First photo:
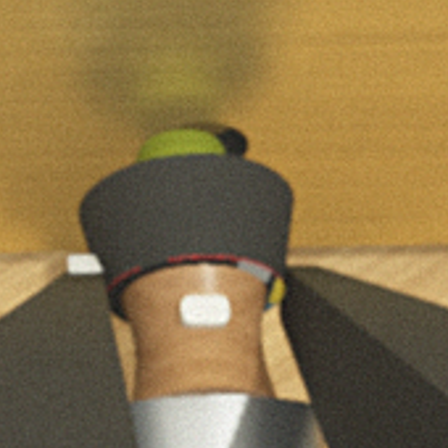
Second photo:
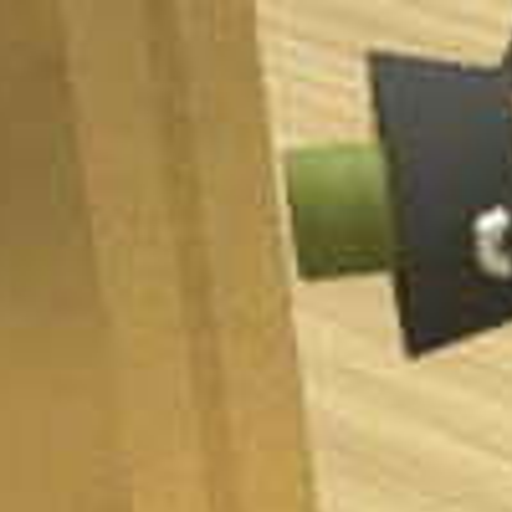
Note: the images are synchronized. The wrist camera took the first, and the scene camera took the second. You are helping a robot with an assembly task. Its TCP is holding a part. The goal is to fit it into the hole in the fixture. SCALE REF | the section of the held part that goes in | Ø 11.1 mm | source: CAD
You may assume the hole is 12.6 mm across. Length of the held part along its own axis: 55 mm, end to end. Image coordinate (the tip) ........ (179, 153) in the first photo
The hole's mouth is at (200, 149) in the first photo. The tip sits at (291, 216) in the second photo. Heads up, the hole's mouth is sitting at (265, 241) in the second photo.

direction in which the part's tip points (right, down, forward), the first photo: [-0.02, -0.85, 0.53]
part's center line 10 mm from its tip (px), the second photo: (408, 203)
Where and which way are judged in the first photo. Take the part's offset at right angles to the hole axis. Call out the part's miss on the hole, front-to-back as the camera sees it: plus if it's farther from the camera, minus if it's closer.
-3 mm
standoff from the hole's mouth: 2 mm
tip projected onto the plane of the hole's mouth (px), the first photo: (178, 137)
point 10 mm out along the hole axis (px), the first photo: (206, 217)
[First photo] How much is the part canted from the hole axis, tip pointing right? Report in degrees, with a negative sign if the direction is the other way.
0
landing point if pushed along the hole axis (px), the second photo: (263, 219)
